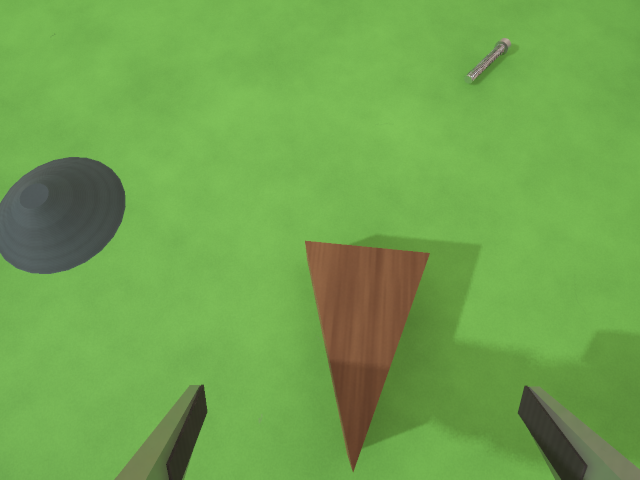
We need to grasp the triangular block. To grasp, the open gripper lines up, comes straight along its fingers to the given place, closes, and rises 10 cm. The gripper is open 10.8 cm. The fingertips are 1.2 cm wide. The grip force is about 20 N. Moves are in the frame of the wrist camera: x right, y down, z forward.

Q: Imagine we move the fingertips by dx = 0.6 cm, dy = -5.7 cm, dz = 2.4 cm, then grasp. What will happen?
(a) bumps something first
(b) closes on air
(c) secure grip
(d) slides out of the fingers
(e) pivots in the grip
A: b

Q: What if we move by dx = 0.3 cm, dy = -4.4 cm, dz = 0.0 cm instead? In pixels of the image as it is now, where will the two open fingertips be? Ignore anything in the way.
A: [215, 270] and [530, 271]

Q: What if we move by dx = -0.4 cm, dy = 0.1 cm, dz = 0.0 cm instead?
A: [193, 400] and [509, 402]
